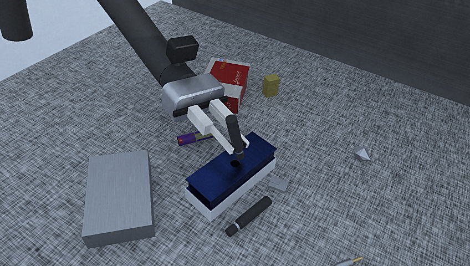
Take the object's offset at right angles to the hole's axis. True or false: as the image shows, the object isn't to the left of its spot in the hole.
True
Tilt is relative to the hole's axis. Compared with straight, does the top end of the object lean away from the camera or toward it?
toward
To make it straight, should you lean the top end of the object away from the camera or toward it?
away
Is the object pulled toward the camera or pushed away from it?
pushed
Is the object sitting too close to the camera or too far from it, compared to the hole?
Too far
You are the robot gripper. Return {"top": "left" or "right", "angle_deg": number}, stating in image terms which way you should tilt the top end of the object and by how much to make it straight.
{"top": "right", "angle_deg": 11.8}
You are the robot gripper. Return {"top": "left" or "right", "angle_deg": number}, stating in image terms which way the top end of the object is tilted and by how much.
{"top": "left", "angle_deg": 11.8}
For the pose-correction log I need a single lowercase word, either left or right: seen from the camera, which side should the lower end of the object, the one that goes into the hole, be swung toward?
left
